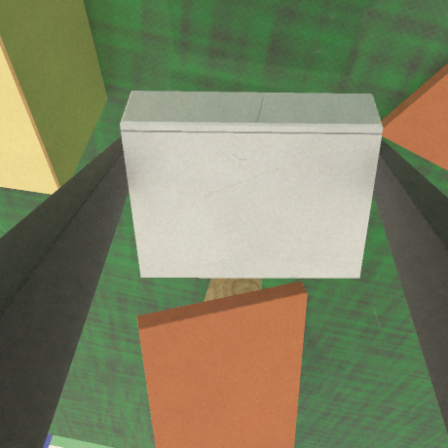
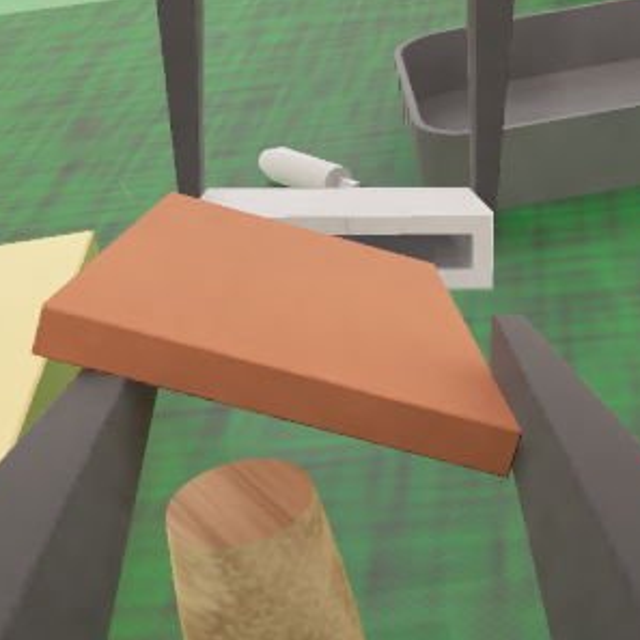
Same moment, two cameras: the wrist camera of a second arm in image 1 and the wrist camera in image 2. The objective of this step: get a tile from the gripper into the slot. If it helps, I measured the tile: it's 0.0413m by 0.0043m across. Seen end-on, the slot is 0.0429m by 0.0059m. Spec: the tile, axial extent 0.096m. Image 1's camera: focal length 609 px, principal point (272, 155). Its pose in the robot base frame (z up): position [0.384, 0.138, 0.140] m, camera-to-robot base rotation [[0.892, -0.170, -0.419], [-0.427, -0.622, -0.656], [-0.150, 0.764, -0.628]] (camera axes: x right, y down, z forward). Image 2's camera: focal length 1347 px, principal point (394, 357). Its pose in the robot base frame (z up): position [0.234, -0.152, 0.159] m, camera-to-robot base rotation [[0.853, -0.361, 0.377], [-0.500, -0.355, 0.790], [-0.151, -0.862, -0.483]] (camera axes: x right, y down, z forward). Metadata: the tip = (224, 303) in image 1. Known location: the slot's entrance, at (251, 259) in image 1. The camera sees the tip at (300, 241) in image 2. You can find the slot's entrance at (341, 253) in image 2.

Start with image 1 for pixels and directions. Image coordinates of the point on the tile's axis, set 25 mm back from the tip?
(225, 368)
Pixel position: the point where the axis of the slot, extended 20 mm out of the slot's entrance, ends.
(250, 315)
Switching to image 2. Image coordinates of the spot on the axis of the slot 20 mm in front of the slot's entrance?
(343, 273)
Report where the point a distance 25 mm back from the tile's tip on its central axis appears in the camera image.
(297, 265)
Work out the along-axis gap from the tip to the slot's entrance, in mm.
11
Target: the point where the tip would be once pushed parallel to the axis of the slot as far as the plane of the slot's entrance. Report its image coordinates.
(301, 231)
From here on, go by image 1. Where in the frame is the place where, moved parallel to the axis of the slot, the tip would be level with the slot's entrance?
(223, 270)
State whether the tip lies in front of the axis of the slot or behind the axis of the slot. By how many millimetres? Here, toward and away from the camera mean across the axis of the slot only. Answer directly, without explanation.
3 mm in front
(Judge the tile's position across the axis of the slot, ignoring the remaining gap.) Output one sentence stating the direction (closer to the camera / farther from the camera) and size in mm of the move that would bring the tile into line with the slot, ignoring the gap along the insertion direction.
Move it 3 mm farther from the camera.
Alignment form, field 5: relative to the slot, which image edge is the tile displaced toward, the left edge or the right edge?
Left edge
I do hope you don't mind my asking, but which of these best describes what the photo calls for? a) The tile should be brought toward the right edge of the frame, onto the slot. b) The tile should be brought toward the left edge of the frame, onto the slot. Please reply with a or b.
a
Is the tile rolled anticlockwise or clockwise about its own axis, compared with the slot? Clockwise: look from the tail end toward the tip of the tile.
Clockwise
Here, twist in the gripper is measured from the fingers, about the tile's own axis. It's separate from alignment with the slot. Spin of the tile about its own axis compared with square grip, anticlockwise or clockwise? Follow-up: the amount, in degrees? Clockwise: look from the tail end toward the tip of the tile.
16° clockwise
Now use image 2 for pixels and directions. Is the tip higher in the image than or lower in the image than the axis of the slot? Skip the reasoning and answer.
Higher
